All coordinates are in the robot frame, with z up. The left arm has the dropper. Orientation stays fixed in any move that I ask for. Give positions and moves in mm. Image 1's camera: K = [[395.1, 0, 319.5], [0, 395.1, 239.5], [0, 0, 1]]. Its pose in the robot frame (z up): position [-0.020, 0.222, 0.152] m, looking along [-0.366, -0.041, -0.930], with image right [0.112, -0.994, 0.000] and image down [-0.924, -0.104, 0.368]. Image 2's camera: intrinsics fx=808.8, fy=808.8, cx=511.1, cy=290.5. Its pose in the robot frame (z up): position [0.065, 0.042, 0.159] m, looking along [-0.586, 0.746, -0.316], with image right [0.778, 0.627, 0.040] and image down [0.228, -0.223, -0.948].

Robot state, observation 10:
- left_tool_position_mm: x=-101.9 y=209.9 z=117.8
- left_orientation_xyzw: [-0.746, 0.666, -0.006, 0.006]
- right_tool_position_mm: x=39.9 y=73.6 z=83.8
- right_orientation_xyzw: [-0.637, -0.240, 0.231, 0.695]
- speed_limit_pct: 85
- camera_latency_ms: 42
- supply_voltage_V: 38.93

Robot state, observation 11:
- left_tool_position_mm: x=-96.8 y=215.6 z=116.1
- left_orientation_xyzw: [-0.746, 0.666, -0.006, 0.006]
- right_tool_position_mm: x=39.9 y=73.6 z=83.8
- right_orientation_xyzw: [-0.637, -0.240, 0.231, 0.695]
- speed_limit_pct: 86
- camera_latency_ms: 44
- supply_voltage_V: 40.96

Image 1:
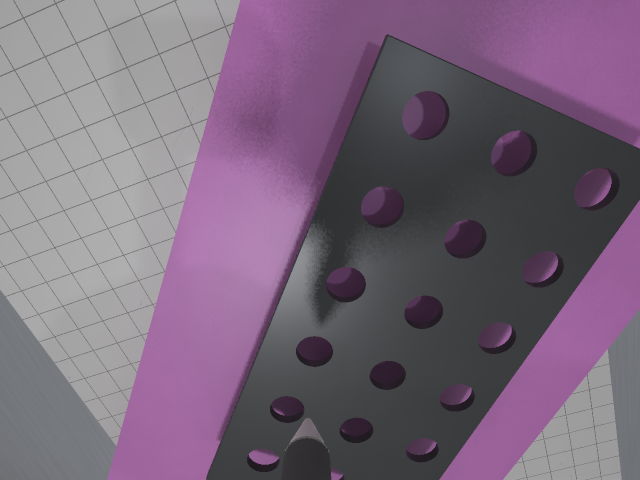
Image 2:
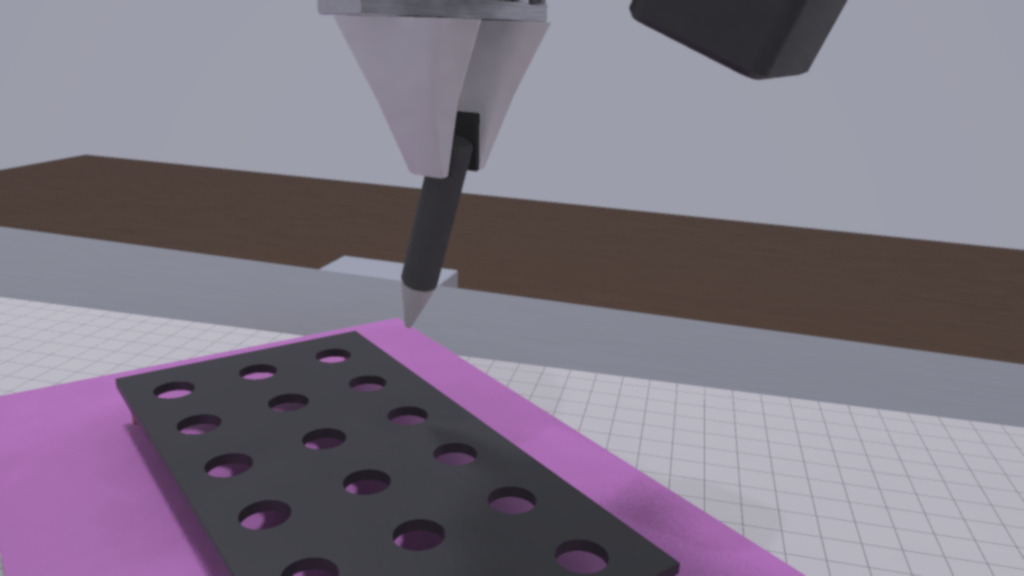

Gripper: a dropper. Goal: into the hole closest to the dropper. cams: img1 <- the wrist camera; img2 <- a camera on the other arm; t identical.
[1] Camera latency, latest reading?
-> 44 ms

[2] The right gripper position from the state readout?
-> x=39.9 y=73.6 z=83.8

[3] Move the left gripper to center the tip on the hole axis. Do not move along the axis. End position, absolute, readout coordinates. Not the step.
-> x=-95.6 y=214.2 z=116.1
